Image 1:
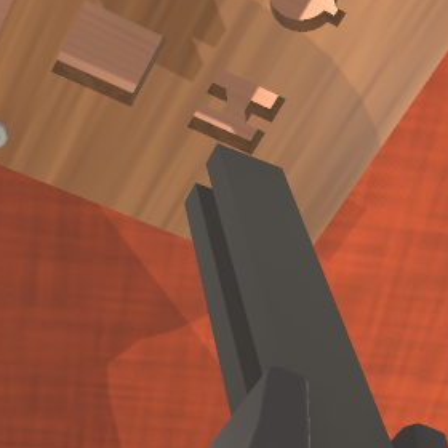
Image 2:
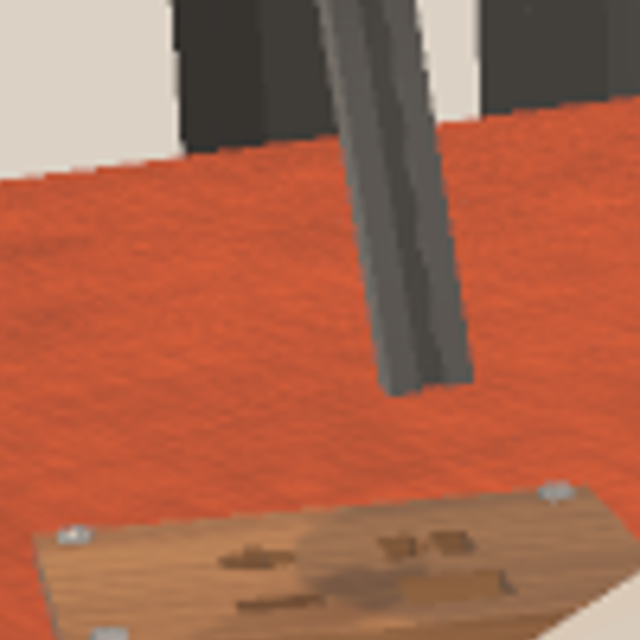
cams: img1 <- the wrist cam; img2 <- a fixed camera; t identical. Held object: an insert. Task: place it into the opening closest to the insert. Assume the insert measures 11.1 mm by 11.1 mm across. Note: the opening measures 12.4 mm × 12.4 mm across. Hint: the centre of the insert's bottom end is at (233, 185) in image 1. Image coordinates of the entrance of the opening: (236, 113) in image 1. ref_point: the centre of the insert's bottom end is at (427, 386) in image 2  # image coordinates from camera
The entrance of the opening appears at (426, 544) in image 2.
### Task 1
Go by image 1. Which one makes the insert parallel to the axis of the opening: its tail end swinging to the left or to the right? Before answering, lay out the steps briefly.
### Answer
Tip at (233, 185)
50 mm back along its center line: (303, 414)
If it were straight, that would be at (243, 431)
The difference has a component of 60.5 px to the right
At about 9.09 px/mm, that's 60.5 / 9.09 = 6.7 mm
Its tail end leans asin(6.7 / 50) = 8° that way, so its tip points to the left
=> Left
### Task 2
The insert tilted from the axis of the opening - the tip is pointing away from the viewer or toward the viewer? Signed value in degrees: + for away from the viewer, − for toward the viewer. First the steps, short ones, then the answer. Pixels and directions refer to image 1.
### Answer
If it were straight, the insert would be seen about 33° from end-on
It's seen about 32° from end-on
Its tail end leans 33 - 32 = 1° toward the viewer, so its tip points away from the viewer
=> 1
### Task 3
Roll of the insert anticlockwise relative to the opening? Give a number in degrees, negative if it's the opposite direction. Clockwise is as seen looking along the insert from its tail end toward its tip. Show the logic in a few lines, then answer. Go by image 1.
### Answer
Across its tip, its midline runs from (200, 173) to (265, 197)
Matched to the opening, that would run from (200, 173) to (265, 197)
So it's rolled about 0°
=> 0
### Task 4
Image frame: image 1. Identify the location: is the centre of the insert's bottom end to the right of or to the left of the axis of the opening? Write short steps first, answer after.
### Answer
Tip at (233, 185), opening at (236, 113)
Gap along the axis ≈ 21.6 mm
Pushed straight in, it lands at (230, 116)
Its miss has a component of 6.2 px to the left
Scale that way ≈ 5.92 px/mm
Offset = 6.2 / 5.92 = 1.0 mm
=> Left
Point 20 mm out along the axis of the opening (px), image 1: (239, 176)
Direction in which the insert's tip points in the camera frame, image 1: [-0.23, -0.52, 0.83]
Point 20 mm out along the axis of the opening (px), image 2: (419, 397)
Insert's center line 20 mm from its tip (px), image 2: (403, 234)
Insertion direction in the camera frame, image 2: [0.06, 0.94, 0.35]
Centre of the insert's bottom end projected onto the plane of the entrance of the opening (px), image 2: (434, 544)
